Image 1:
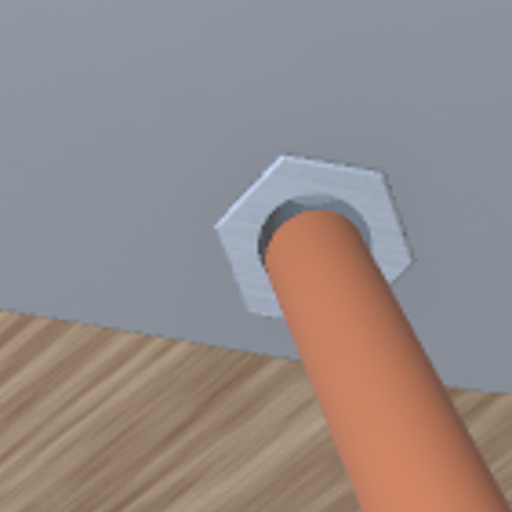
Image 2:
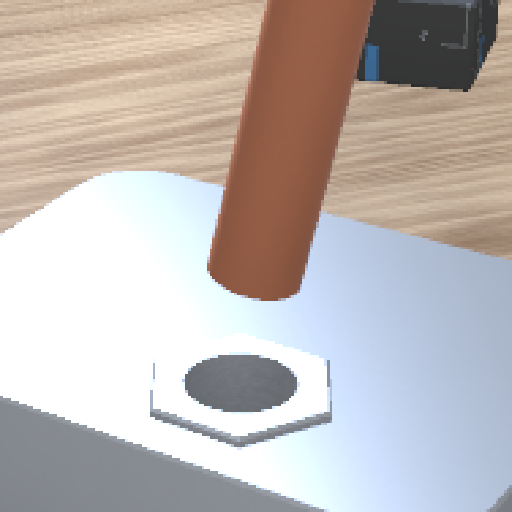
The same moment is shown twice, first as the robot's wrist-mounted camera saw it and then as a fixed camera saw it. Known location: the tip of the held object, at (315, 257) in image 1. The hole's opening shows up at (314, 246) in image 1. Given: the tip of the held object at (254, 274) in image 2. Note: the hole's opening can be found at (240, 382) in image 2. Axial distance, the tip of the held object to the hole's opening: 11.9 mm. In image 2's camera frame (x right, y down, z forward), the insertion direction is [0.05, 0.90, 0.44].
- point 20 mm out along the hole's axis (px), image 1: (316, 333)
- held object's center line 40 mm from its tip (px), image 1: (410, 458)
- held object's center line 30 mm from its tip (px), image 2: (311, 38)
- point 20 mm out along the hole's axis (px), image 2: (241, 228)
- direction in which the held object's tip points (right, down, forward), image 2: [-0.14, 0.86, 0.49]
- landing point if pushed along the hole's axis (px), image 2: (253, 363)
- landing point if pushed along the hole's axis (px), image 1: (314, 209)
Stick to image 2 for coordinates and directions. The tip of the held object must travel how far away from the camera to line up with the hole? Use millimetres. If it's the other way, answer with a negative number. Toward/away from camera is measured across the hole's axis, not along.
-4.4
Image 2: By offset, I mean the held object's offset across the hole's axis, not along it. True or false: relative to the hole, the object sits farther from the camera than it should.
True
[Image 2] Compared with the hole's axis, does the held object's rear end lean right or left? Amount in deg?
right, 11 degrees
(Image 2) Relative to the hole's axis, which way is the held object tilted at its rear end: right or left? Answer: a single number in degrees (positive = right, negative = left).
+11
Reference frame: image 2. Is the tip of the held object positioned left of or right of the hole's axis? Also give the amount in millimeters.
right, 1.4 mm
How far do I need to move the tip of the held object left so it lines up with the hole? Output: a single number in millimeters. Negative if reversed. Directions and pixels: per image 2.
+1.4
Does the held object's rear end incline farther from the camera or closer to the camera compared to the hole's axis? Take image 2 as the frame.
closer
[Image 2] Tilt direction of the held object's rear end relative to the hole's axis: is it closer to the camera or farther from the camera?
closer
